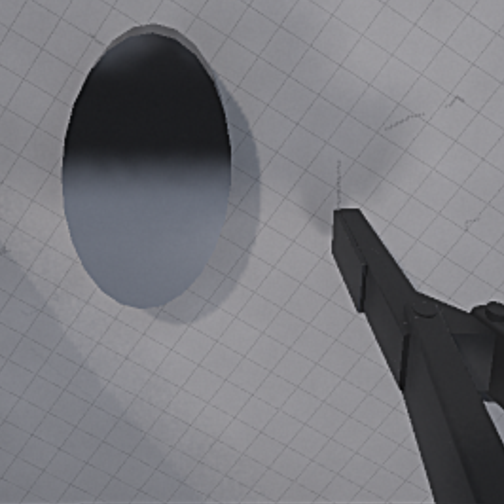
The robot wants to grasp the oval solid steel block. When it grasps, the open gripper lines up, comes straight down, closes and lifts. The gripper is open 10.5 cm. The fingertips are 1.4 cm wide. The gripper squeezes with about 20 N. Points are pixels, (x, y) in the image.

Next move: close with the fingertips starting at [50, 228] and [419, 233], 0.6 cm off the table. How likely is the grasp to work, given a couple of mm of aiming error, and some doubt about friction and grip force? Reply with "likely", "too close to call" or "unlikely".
too close to call
